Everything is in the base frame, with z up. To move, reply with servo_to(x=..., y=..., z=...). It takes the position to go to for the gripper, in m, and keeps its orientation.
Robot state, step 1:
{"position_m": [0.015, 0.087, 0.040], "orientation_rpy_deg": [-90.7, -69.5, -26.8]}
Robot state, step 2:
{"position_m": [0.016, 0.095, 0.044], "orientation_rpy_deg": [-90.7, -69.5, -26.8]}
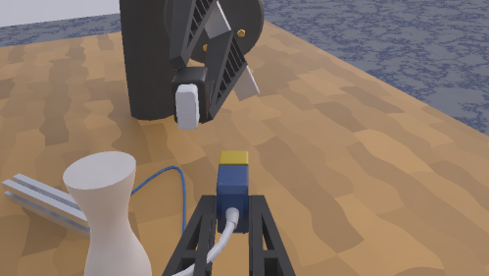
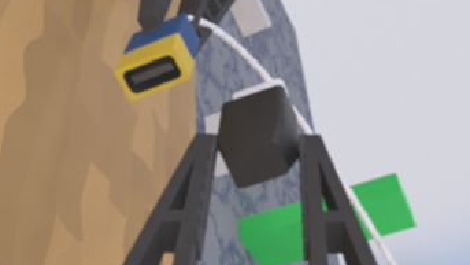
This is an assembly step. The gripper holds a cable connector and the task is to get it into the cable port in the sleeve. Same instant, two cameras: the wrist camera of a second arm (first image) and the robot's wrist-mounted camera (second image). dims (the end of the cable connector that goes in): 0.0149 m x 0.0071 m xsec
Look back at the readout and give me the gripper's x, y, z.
[0.016, 0.095, 0.044]
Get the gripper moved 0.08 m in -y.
servo_to(x=0.016, y=0.015, z=0.044)
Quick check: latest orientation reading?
[-90.7, -69.5, -26.8]
